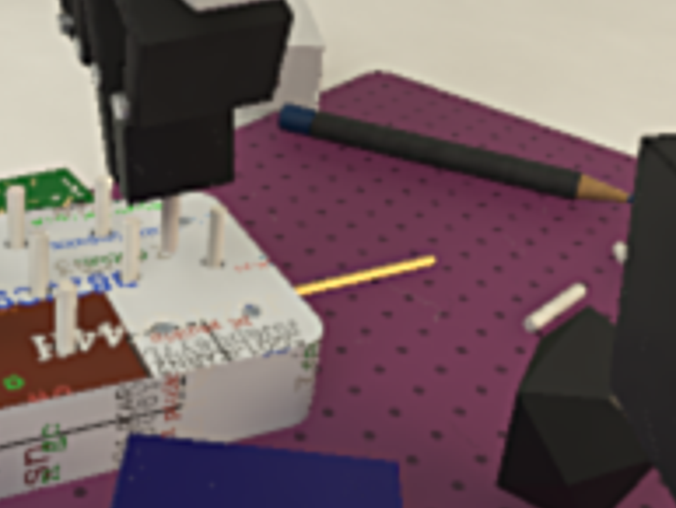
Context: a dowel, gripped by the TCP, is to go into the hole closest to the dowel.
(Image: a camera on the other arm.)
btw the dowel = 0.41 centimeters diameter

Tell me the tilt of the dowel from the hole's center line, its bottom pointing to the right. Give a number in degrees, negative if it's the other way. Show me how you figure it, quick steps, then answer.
Bottom at (168, 249)
10 mm back along its center line: (170, 209)
If it were straight, that would be at (170, 209)
The difference has a component of 0.3 px to the left
At about 4.65 px/mm, that's 0.3 / 4.65 = 0.1 mm
Its back end leans asin(0.1 / 10) = 1° that way, so its bottom points to the right
=> 1

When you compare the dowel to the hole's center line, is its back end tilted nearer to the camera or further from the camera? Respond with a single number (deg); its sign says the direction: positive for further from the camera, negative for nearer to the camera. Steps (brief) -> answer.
If it were straight, the dowel would be seen about 59° from end-on
It's seen about 59° from end-on
Its back end leans 59 - 59 = 0°
=> 0

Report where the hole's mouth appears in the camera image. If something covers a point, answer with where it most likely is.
(161, 327)

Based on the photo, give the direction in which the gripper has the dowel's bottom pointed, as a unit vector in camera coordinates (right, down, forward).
[-0.10, 0.89, 0.45]

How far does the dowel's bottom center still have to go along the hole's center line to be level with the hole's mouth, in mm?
21.2 mm

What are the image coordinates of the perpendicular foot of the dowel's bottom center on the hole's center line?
(167, 248)

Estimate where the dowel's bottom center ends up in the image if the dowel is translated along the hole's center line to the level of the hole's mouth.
(162, 328)
